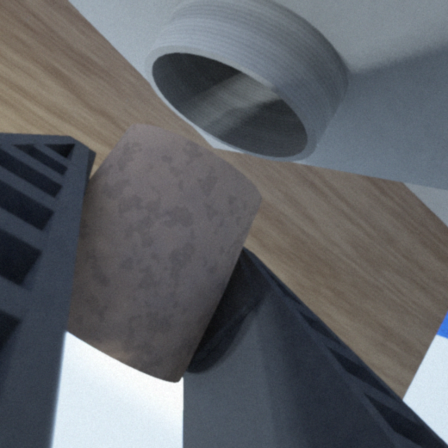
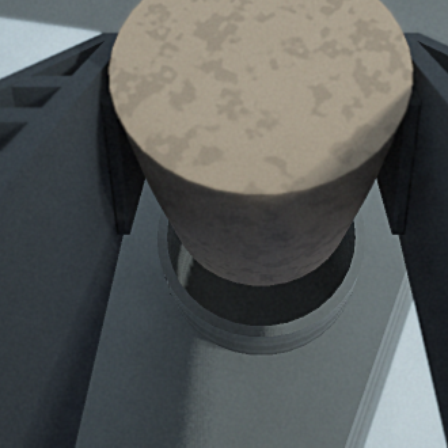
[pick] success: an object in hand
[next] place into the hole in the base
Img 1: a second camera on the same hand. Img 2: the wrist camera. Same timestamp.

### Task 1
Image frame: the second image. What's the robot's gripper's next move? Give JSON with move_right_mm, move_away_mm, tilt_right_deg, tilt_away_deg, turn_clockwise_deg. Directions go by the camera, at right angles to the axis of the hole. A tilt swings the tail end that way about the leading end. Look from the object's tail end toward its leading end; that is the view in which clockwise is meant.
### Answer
{"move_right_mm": 0.0, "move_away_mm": 0.0, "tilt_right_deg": 0, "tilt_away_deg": 0, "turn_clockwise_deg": 0}
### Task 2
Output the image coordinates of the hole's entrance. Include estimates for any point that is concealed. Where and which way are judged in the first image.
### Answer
(226, 110)
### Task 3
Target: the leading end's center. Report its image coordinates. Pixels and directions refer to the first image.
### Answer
(193, 167)
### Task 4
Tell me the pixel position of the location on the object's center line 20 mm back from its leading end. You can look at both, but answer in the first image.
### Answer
(132, 273)
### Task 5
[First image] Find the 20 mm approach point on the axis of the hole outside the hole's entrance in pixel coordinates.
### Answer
(166, 213)
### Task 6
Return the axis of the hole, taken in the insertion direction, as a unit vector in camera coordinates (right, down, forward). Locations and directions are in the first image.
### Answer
[0.50, -0.86, 0.08]
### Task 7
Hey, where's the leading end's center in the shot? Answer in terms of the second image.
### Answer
(260, 197)
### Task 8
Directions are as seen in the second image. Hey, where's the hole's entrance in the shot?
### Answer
(261, 229)
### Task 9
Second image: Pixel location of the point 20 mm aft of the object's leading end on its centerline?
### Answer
(260, 117)
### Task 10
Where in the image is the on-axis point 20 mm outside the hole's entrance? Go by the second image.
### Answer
(261, 165)
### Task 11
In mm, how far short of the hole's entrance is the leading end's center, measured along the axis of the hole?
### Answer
11 mm
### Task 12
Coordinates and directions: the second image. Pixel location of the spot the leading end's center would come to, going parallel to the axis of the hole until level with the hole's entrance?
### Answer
(260, 229)
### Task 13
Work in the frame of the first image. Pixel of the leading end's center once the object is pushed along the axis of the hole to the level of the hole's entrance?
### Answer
(226, 110)
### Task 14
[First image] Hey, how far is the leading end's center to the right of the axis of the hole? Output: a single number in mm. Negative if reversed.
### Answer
0
